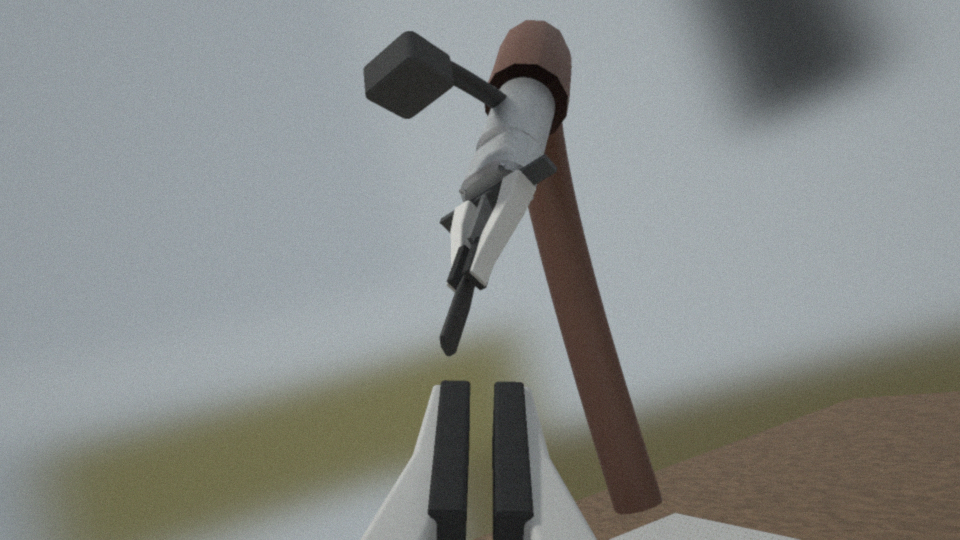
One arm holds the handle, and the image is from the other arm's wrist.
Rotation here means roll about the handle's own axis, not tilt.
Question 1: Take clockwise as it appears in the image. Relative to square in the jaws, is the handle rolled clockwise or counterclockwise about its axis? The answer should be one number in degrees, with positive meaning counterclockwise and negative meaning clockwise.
-22

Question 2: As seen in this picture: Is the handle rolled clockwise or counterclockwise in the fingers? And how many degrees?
clockwise, 22 deg
